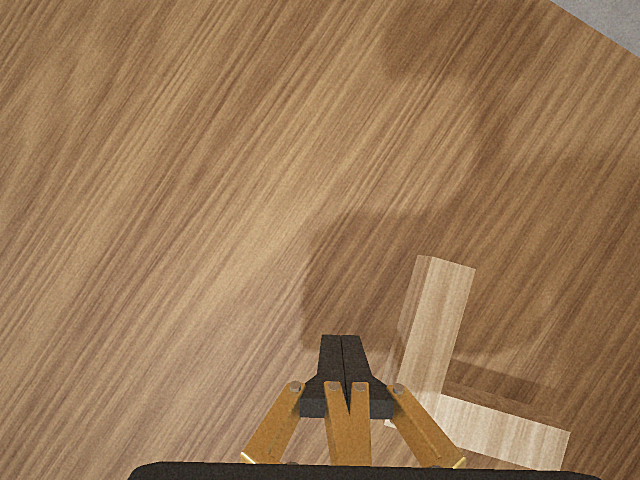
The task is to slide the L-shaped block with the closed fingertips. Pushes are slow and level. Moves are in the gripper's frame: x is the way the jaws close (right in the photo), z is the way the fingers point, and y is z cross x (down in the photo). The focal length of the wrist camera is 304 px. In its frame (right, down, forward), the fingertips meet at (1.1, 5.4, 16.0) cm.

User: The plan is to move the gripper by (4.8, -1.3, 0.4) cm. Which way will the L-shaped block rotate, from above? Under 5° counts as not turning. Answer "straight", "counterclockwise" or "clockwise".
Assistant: clockwise

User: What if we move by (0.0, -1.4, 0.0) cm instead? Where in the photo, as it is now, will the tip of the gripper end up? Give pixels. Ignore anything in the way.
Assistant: (341, 319)

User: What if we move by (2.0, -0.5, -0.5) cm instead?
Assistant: (381, 340)
